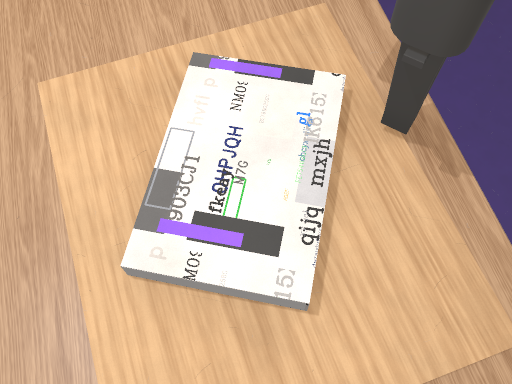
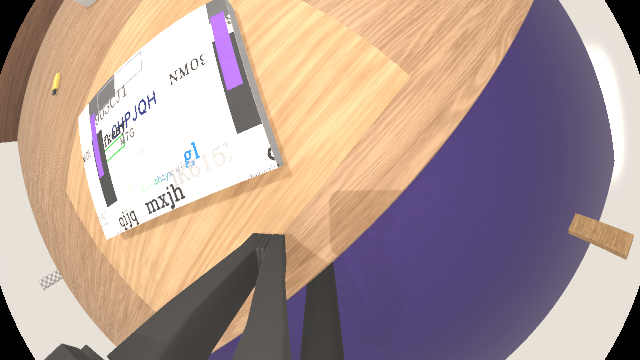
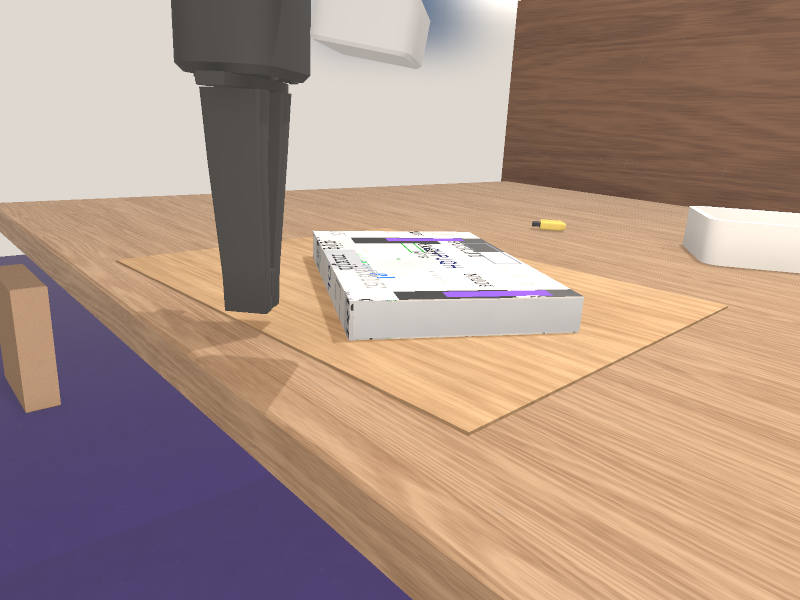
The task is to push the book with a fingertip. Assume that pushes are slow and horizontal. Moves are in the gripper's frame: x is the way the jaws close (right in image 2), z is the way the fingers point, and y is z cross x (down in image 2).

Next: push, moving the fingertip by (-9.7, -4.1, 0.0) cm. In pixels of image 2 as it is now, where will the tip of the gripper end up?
(153, 187)

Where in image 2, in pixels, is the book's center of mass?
(143, 131)

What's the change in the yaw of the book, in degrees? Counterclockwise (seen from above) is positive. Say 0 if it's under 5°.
-15
